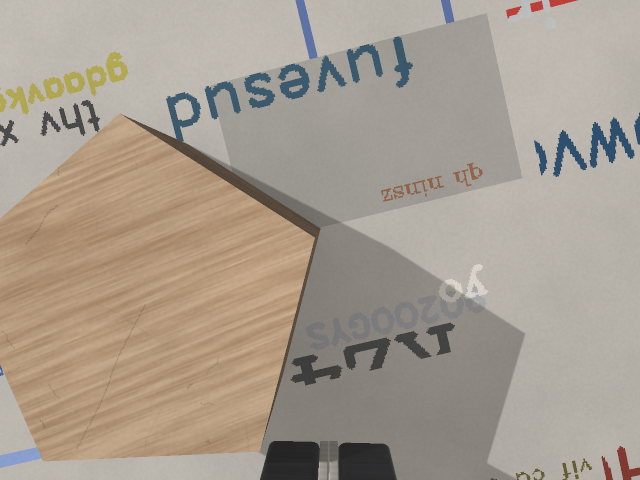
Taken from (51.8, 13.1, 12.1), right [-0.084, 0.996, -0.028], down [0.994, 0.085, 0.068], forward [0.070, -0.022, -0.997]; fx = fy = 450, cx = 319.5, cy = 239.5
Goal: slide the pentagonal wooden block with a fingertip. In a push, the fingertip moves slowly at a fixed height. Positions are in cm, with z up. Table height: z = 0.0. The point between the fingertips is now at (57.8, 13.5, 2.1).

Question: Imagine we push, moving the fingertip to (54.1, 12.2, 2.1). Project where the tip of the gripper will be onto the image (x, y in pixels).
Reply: (285, 306)

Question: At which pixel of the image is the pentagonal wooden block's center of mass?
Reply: (174, 288)

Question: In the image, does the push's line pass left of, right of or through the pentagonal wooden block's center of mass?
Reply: Right of it

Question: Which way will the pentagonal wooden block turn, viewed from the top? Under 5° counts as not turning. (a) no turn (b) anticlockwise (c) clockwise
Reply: b

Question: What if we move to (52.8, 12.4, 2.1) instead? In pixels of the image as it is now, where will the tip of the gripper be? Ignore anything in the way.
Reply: (299, 250)

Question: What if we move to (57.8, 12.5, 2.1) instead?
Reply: (287, 465)
